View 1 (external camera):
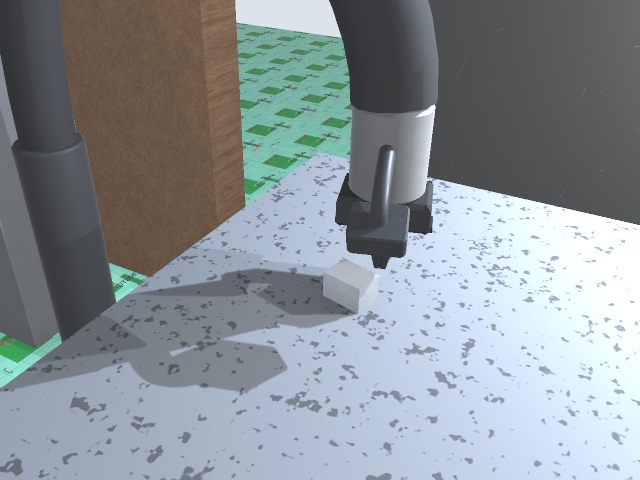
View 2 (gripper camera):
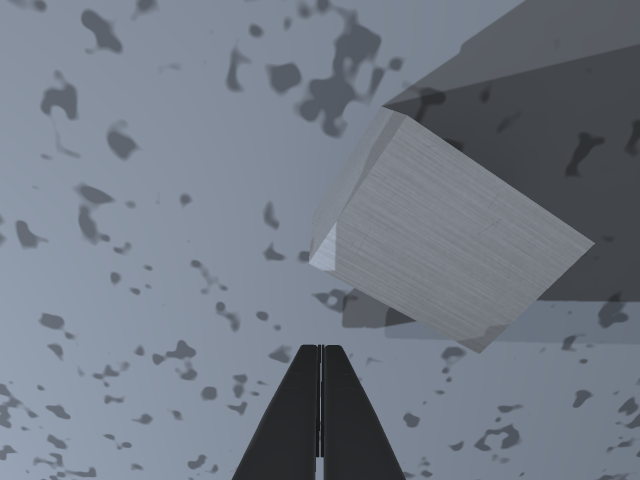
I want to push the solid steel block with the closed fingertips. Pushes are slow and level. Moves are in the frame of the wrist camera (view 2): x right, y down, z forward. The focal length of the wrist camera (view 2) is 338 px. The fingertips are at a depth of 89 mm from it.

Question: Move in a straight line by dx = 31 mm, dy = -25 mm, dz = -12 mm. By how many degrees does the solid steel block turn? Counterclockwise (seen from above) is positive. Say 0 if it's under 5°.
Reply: 38

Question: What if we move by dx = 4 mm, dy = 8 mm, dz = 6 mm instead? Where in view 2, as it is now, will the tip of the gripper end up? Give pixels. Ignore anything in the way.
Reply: [334, 380]
